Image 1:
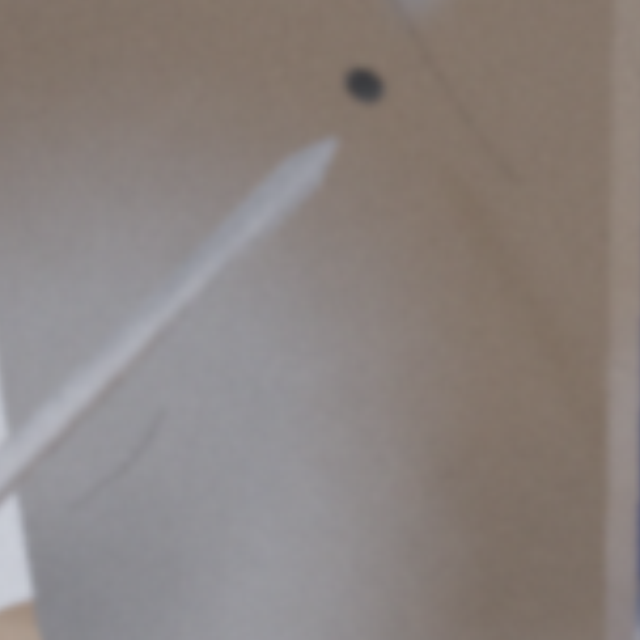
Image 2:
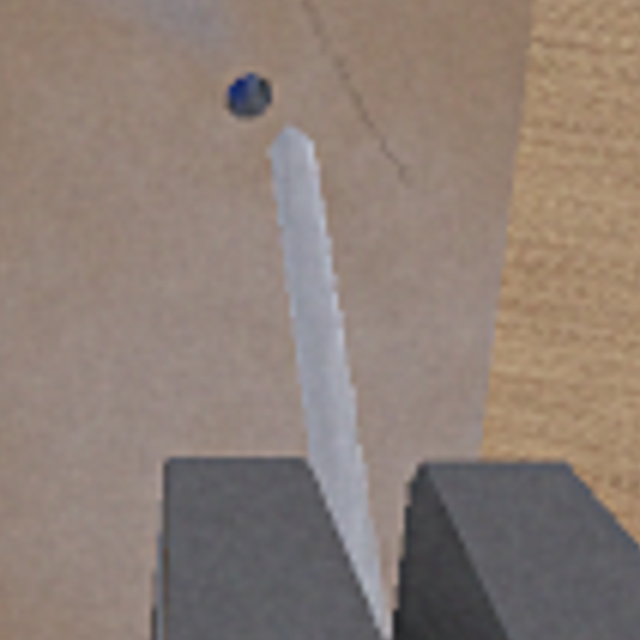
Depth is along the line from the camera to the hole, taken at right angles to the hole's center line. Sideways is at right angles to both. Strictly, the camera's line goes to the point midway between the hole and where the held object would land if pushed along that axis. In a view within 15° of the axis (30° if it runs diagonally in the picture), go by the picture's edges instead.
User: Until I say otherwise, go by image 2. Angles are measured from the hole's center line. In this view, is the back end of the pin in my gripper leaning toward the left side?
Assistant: Yes
